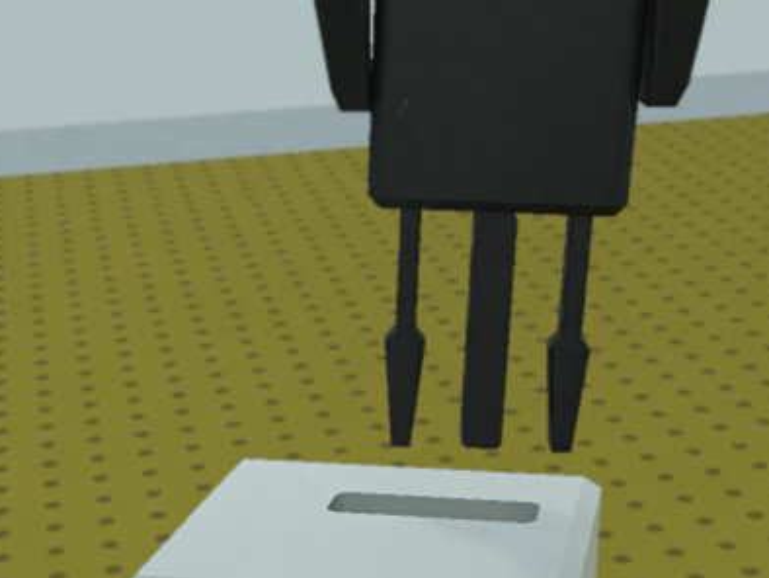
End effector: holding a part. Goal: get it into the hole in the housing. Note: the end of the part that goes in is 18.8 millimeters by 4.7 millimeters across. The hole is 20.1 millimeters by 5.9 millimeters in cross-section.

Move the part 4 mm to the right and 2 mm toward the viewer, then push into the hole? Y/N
No. That move goes the wrong way. Swing the part's tail end 3° to the left and 3° toward the viewer, pivoting on its tip. Roll it 11° clockwise, as seen from its tail end. Shift the part 4 mm to the left and 2 mm toward the viewer. Then guide it straight in.
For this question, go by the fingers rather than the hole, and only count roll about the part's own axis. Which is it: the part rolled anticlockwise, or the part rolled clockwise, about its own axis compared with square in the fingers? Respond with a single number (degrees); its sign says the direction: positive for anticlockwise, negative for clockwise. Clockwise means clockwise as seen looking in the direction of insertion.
0
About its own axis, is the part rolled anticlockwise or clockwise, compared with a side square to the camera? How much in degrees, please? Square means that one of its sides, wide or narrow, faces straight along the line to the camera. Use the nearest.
anticlockwise, 4°
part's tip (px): (479,443)
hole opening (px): (433,507)
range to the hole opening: 14.2 cm
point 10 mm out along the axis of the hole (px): (433,403)
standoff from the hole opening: 5 mm
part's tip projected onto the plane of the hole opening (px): (478,498)
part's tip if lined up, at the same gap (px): (433,451)
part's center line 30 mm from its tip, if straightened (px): (486,103)
